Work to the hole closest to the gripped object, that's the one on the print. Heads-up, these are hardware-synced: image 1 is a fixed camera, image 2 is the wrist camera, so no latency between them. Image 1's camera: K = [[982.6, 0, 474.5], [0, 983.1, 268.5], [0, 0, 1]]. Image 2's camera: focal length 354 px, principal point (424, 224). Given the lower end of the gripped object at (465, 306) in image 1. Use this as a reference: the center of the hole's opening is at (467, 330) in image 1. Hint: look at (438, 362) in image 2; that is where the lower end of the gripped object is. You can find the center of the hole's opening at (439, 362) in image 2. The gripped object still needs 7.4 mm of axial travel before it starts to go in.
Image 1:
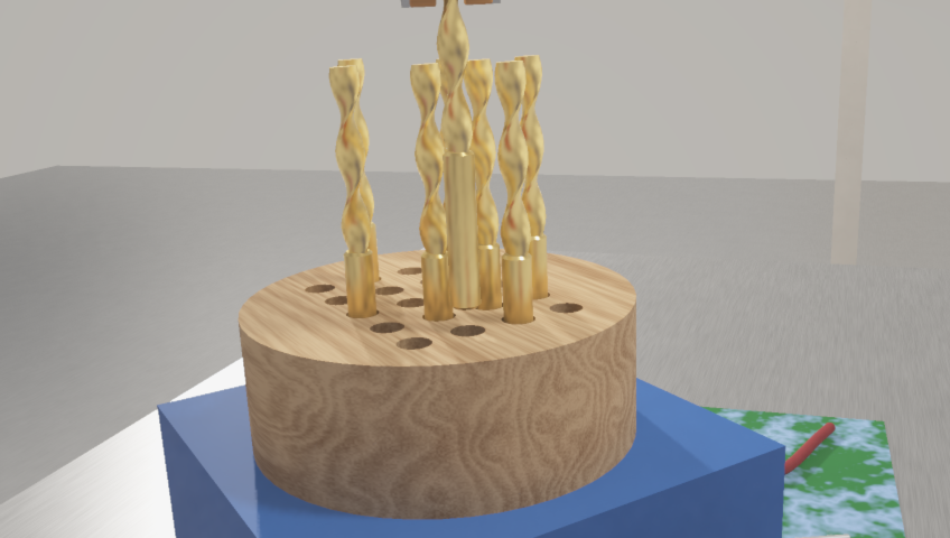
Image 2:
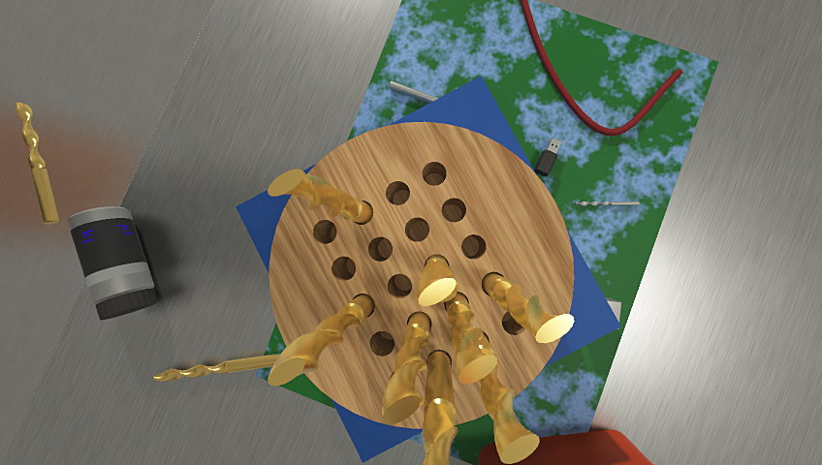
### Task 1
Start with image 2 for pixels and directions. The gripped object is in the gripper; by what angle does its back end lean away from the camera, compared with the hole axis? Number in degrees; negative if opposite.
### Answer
-1
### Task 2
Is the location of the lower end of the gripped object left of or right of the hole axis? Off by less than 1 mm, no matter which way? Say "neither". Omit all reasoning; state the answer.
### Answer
neither
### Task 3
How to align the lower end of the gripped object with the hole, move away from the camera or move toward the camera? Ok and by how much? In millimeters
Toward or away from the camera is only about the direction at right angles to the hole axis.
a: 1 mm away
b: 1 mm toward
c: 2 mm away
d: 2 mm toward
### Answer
c
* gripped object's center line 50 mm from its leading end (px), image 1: (458, 151)
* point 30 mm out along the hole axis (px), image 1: (463, 239)
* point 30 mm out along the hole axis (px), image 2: (439, 389)
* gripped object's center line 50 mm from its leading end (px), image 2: (440, 417)
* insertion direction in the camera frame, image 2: [0.03, 0.05, 1.00]
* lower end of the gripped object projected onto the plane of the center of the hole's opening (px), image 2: (438, 356)
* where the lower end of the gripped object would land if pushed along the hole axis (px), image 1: (466, 328)
